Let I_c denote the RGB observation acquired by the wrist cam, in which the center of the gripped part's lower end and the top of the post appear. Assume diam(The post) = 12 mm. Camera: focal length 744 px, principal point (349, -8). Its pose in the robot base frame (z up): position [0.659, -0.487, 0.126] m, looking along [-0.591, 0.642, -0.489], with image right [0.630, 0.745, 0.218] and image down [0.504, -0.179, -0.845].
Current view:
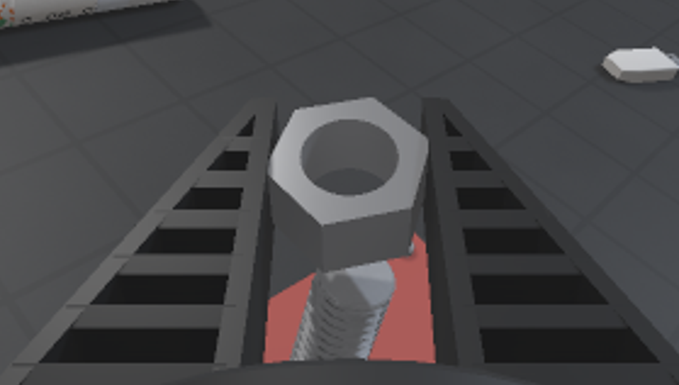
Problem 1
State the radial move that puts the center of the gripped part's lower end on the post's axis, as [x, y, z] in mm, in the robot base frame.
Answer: [3.5, 2.0, 0.0]
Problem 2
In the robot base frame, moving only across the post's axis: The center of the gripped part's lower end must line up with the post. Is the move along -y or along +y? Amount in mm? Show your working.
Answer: Move right ≈ 4.0 mm, along [0.81, 0.58, 0.00]
Move to the far side ≈ -0.4 mm, along [-0.58, 0.81, 0.00]
y: 4.0 × 0.58 + -0.4 × 0.81 = 2.0 mm
So: +y, 2.0 mm
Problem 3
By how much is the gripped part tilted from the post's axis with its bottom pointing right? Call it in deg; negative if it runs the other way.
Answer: 10
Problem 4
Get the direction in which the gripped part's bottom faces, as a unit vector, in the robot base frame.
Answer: [0.05, 0.24, -0.97]
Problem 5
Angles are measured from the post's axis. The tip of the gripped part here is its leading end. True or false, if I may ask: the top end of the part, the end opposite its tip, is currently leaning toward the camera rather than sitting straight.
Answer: True
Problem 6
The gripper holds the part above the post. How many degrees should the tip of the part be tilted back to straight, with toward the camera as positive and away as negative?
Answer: +10°
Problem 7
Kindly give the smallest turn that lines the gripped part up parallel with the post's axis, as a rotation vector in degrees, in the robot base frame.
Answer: [-14, 3, 0]
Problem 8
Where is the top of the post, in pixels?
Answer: (356, 273)
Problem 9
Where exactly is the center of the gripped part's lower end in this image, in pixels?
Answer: (349, 205)
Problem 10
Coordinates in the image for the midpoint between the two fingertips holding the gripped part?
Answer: (349, 125)
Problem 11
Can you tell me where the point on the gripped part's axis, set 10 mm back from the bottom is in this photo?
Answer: (349, 156)
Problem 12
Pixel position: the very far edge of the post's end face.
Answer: (365, 244)
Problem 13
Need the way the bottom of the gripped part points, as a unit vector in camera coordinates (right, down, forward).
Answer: [0.00, 0.80, 0.60]
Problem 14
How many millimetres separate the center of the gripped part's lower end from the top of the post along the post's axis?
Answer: 11.7 mm
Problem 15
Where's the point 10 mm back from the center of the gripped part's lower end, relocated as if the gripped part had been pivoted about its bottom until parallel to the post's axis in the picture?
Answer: (366, 151)
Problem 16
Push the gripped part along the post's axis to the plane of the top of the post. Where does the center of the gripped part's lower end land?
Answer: (331, 262)
